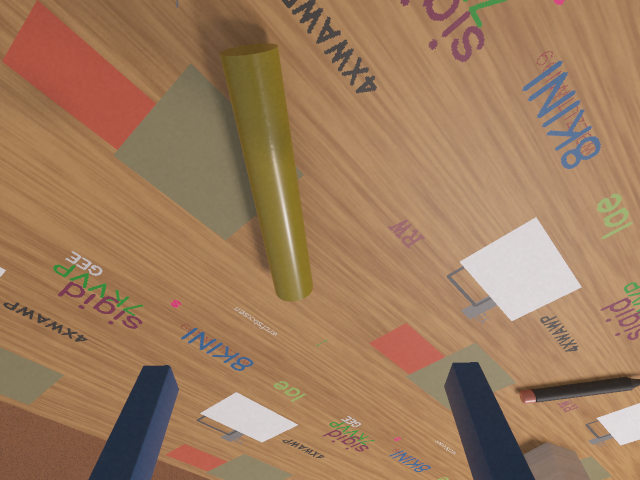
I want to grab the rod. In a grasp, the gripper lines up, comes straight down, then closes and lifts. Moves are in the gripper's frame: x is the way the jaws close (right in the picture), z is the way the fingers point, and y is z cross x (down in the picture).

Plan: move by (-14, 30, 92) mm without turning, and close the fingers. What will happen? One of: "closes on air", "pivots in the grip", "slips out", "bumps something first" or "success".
success

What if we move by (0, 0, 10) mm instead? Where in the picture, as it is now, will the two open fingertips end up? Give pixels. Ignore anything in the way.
(184, 348) and (438, 346)

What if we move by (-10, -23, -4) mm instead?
(103, 335) and (433, 332)

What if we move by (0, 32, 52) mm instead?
(226, 313) and (396, 311)

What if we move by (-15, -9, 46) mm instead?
(163, 247) and (373, 246)
